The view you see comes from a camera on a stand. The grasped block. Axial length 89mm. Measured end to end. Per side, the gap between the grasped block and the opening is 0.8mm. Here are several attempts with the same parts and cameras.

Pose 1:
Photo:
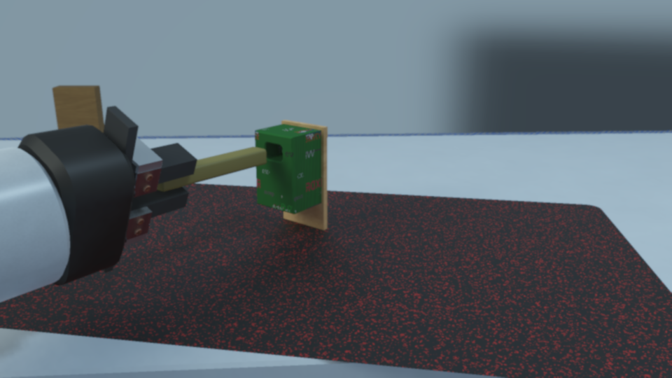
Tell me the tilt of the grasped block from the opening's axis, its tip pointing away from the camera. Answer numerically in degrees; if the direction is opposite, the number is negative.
-2

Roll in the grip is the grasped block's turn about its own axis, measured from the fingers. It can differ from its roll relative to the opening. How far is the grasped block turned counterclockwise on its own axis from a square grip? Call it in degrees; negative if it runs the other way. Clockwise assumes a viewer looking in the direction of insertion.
+24
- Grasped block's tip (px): (259, 155)
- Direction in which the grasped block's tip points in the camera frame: [0.64, -0.23, 0.74]
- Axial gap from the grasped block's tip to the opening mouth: 11.4 mm

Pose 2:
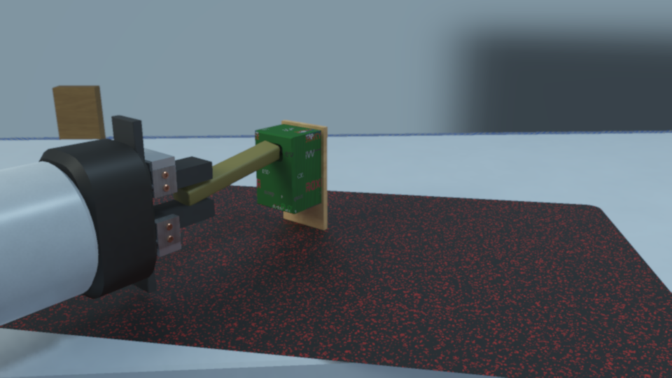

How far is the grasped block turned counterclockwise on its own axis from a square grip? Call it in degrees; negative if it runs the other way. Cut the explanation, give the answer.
-11
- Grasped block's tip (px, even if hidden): (271, 149)
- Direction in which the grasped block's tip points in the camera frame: [0.57, -0.38, 0.72]
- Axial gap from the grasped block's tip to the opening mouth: 1.6 mm

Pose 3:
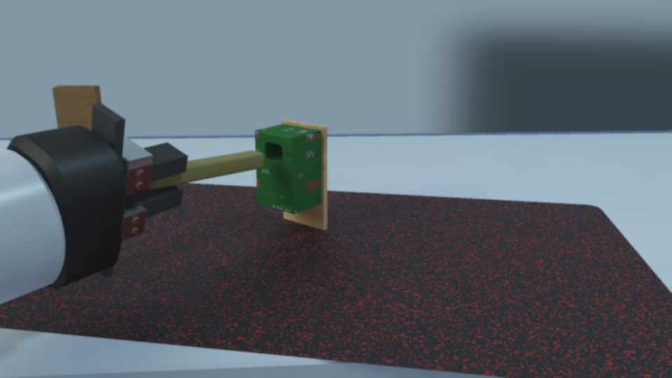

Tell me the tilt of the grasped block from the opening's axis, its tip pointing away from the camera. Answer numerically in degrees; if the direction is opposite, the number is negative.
-5

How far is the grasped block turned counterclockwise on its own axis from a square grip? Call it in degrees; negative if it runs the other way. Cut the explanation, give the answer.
+18
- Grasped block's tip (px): (257, 159)
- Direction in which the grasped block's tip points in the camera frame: [0.69, -0.18, 0.70]
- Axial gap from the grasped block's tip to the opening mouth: 15.5 mm

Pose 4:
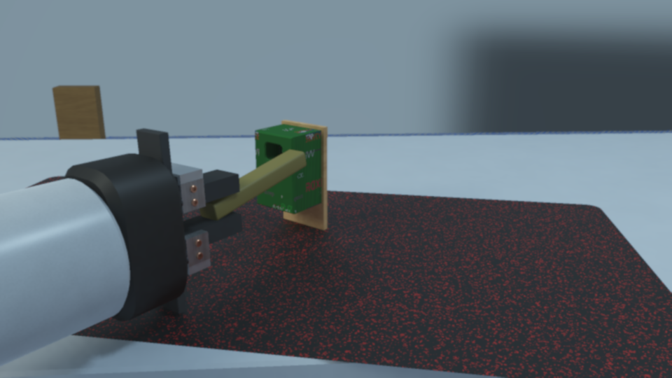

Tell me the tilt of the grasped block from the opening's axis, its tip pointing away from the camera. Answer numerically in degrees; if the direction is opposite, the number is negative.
-2

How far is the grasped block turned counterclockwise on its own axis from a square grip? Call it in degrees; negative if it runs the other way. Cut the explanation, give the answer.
-1
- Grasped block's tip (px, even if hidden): (297, 157)
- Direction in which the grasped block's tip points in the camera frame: [0.58, -0.41, 0.70]
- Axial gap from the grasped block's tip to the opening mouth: 2.6 mm

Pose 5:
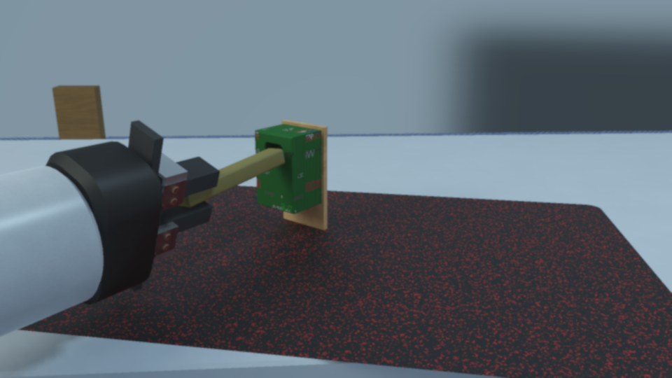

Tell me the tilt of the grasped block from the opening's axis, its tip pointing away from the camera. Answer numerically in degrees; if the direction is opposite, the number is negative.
-2

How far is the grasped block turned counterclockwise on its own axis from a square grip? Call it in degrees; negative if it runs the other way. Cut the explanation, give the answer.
+26
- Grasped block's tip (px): (276, 155)
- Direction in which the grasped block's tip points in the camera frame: [0.60, -0.34, 0.72]
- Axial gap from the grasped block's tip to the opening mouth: 5.1 mm

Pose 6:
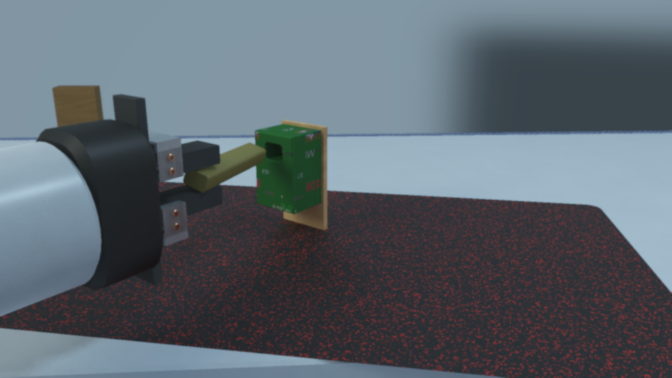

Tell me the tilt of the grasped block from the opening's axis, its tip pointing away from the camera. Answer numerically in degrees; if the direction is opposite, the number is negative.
+21

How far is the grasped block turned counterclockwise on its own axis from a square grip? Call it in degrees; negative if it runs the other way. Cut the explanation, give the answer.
-20
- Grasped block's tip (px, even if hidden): (255, 152)
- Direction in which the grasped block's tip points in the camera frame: [0.27, -0.24, 0.93]
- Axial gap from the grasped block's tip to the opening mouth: 14.4 mm

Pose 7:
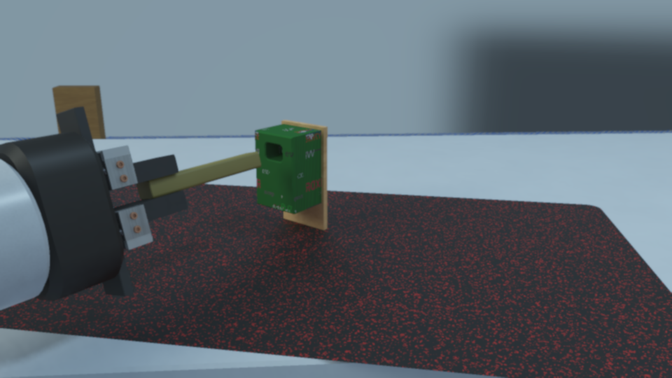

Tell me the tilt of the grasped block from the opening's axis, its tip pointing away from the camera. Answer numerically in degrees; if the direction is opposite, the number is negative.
-2

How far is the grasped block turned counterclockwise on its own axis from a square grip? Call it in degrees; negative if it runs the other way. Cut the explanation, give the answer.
-1
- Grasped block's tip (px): (253, 160)
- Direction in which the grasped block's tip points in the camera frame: [0.64, -0.24, 0.73]
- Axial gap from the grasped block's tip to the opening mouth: 25.3 mm

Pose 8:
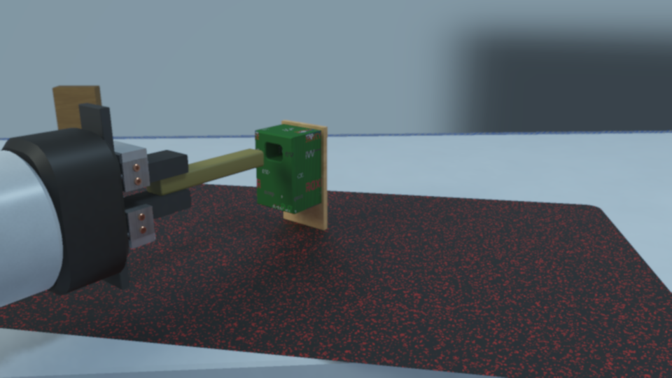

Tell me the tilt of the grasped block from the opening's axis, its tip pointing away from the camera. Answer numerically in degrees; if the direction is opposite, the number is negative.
0

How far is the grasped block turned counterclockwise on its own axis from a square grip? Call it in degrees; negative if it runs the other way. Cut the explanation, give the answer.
0
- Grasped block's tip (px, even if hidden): (256, 157)
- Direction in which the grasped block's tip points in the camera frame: [0.61, -0.24, 0.76]
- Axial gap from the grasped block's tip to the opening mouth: 18.3 mm
